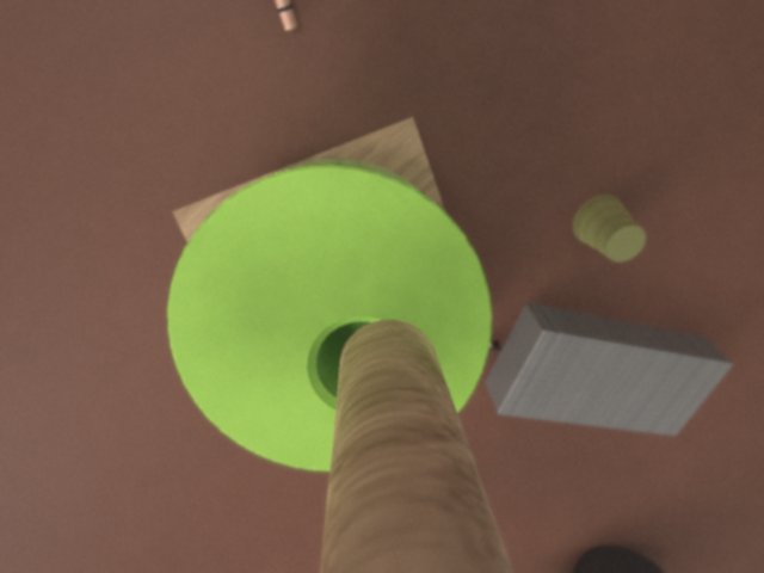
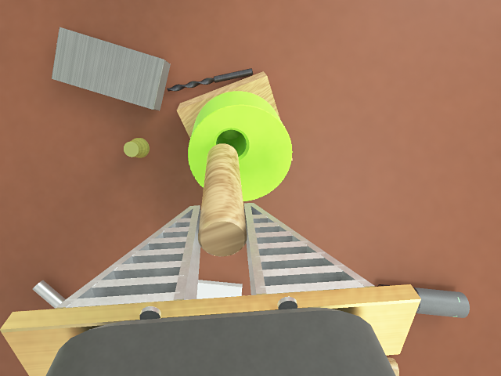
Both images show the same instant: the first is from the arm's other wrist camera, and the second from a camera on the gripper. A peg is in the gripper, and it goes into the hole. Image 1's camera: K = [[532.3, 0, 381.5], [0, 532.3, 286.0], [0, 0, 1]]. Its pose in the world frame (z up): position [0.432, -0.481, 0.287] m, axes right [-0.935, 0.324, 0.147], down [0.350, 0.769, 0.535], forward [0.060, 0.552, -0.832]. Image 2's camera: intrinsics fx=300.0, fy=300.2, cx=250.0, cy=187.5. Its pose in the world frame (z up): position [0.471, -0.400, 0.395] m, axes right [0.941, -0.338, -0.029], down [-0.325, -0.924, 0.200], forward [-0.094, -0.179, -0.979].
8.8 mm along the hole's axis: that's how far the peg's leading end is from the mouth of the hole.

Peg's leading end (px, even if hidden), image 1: [388, 363]
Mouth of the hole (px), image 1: [361, 367]
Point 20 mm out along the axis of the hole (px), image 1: [360, 412]
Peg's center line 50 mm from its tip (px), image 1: [410, 546]
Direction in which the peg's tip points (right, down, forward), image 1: [-0.04, -0.26, 0.96]
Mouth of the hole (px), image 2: [231, 145]
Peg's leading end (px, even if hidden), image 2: [222, 157]
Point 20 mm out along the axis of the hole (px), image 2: [232, 157]
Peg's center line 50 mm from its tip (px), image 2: [222, 198]
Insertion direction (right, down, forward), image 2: [-0.08, -0.48, 0.87]
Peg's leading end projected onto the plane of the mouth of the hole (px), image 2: [222, 152]
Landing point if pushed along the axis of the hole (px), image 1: [386, 347]
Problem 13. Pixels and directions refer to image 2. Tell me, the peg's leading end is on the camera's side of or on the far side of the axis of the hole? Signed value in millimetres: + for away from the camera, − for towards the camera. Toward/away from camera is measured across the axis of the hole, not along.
5
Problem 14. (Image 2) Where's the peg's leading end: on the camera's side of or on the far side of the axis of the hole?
Far side
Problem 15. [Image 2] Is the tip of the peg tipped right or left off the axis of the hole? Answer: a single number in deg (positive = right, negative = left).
0
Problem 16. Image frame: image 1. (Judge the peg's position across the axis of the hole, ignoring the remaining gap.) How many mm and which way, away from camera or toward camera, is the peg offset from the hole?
4 mm toward the camera.
